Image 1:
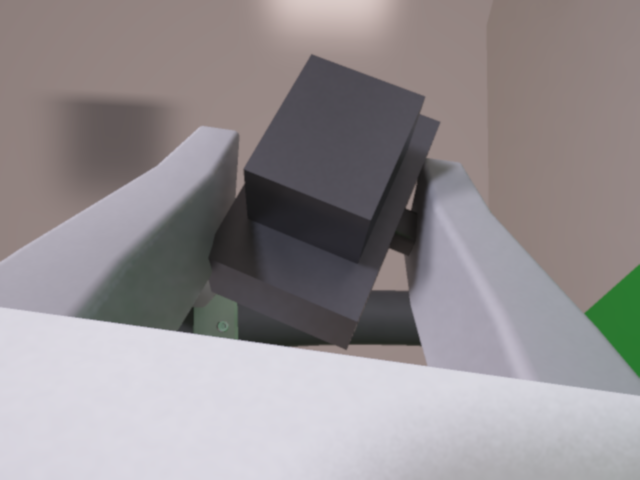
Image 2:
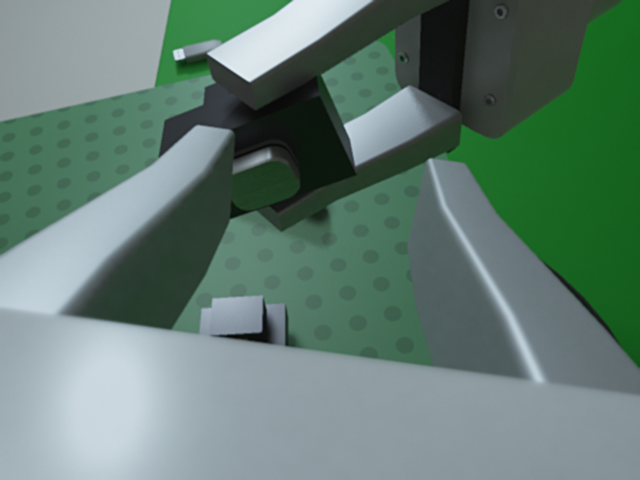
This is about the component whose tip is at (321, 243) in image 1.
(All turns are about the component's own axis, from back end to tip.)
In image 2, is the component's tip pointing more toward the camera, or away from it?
toward

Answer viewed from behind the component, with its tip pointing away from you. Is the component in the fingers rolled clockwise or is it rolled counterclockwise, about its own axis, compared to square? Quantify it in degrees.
clockwise, 16°

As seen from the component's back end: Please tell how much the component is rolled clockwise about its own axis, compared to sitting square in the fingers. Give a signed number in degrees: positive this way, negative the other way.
+16
